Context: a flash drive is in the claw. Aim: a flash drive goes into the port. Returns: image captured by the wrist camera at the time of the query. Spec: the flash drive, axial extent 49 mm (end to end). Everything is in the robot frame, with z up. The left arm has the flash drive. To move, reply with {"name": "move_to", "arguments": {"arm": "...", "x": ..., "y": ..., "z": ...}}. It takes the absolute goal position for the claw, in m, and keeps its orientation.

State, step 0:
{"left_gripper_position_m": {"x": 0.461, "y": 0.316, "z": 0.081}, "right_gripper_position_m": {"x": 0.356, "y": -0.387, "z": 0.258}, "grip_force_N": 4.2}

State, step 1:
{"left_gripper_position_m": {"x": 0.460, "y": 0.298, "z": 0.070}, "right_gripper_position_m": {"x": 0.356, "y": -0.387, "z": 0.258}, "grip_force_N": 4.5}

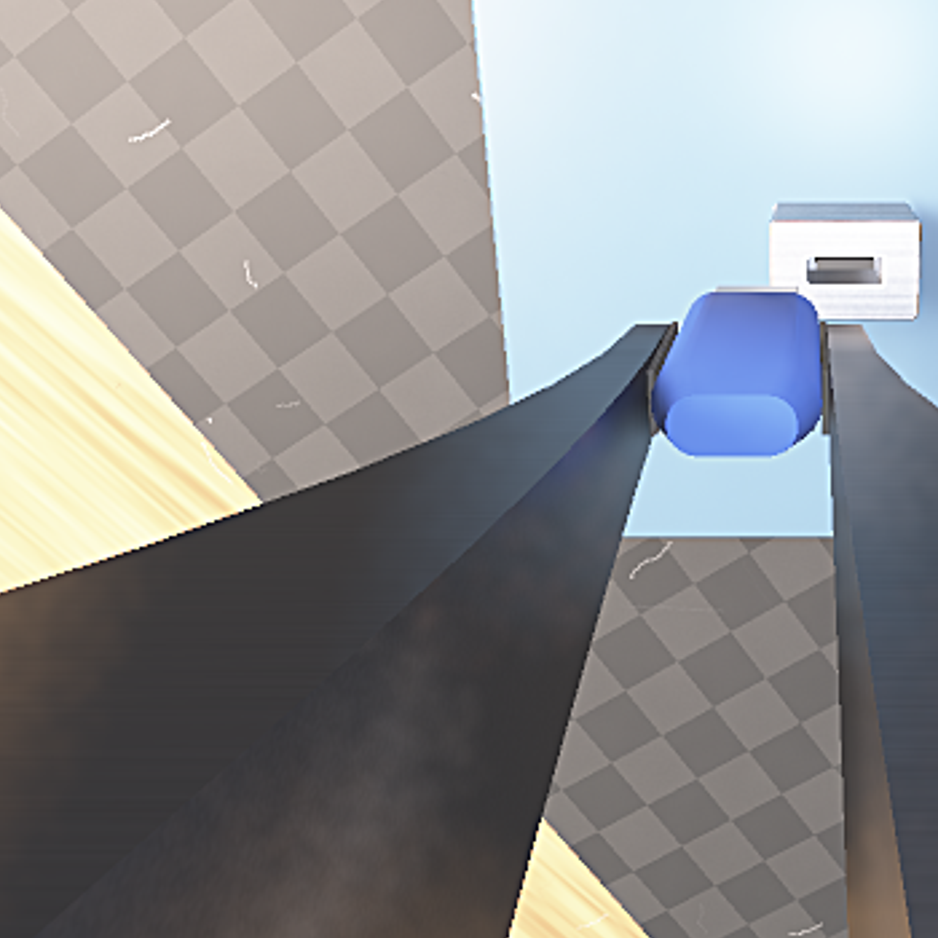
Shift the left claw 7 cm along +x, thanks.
{"name": "move_to", "arguments": {"arm": "left", "x": 0.530, "y": 0.298, "z": 0.070}}
